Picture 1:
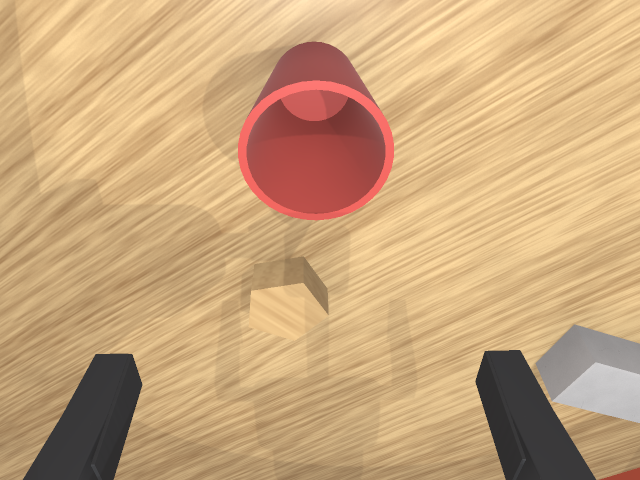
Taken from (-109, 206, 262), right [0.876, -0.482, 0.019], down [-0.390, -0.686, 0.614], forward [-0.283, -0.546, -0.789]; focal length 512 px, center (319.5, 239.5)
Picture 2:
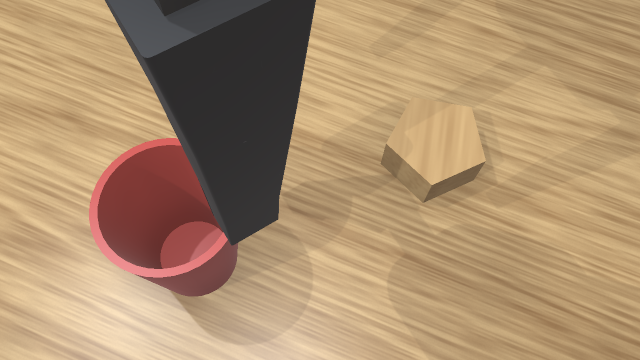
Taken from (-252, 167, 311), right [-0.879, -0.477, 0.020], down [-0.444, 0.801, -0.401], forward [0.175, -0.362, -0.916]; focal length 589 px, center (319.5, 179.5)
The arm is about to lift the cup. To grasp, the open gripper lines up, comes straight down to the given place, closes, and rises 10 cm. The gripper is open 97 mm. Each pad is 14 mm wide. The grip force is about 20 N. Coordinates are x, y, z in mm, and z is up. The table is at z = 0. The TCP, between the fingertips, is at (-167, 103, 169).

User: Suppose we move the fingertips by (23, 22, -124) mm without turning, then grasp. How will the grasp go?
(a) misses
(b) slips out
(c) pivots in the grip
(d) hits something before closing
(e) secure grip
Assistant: e

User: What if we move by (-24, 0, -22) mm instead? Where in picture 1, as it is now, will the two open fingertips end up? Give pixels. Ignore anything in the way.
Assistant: (98, 337) and (391, 335)

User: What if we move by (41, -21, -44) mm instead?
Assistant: (303, 262) and (578, 261)

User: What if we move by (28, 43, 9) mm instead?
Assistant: (90, 245) and (555, 243)

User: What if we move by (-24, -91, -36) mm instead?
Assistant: (253, 433) and (469, 431)

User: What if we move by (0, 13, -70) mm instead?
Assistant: (162, 198) and (419, 197)

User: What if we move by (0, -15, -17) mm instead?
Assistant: (182, 352) and (480, 349)

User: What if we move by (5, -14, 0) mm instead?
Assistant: (183, 389) and (511, 386)

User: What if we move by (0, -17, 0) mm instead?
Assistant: (177, 401) and (497, 397)
